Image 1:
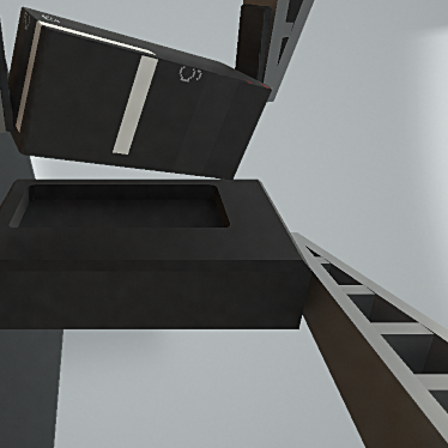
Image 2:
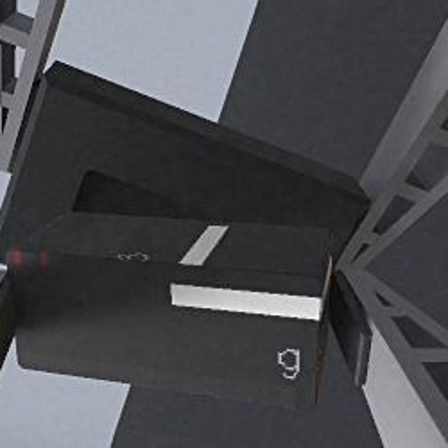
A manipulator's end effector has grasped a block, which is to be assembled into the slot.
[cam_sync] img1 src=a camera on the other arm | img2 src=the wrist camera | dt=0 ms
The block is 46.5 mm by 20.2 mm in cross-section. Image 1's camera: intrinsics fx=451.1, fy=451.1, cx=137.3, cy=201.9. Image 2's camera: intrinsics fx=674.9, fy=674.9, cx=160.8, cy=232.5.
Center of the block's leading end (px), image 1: [122, 148]
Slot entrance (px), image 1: [121, 204]
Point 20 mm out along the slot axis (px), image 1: [119, 120]
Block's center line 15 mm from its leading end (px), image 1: [144, 77]
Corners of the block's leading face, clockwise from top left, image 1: [0, 112], [190, 143], [235, 181], [19, 155]
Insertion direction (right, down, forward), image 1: [0.00, 0.88, 0.47]
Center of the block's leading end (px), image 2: [191, 275]
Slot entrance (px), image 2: [184, 258]
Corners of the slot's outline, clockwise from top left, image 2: [86, 167], [318, 253], [271, 339], [52, 263]
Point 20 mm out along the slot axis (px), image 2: [186, 309]
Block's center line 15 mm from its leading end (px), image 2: [165, 311]
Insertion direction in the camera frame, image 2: [0.01, -0.39, 0.92]
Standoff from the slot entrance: 15 mm
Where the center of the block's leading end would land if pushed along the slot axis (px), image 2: [189, 239]
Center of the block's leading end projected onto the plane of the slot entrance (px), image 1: [123, 213]
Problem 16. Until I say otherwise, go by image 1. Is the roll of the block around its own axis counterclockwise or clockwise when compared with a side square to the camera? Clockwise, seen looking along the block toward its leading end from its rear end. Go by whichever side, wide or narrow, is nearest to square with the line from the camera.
Counterclockwise
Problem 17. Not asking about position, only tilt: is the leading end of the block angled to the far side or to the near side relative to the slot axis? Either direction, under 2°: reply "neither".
neither
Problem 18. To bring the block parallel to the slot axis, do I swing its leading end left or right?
Right
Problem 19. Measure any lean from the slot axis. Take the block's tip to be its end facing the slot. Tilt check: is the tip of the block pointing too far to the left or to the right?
left
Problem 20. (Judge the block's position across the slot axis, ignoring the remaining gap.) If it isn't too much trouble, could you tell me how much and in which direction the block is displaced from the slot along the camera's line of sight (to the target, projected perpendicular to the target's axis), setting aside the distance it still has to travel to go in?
4 mm toward the camera
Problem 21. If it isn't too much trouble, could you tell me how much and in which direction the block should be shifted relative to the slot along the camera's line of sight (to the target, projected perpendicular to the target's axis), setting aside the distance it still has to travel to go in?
4 mm away from the camera
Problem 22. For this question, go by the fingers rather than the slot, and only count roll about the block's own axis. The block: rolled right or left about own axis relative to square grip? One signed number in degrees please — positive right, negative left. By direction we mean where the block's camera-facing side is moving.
1
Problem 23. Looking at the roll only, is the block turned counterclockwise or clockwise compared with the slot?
Counterclockwise
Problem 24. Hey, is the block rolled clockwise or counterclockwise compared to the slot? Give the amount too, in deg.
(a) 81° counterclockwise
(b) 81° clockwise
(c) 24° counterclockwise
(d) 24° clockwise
c
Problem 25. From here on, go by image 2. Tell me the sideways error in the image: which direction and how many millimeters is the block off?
Right, 1 mm
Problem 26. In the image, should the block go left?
Yes
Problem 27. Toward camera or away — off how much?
4 mm toward the camera.
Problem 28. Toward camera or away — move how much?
4 mm away from the camera.
